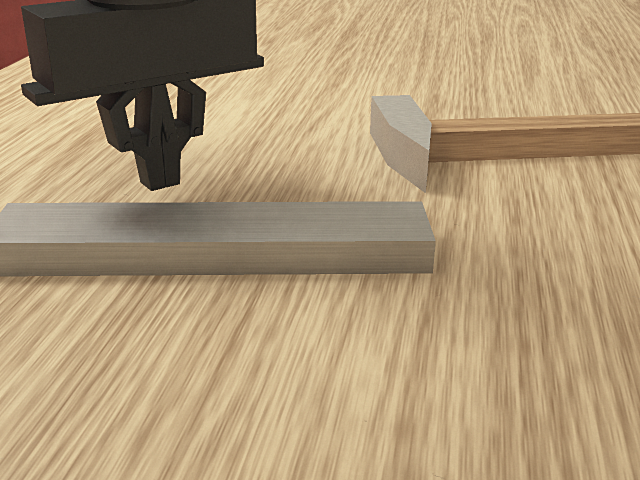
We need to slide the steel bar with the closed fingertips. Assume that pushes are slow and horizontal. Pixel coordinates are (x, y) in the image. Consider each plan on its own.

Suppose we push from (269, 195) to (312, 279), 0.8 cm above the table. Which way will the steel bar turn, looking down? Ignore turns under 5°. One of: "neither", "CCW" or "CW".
CW

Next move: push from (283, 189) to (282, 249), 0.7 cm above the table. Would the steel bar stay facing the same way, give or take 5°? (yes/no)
no

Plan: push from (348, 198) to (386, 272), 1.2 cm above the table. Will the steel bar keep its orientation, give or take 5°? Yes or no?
No

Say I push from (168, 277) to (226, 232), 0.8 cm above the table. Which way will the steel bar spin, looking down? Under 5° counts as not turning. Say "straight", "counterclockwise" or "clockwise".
straight
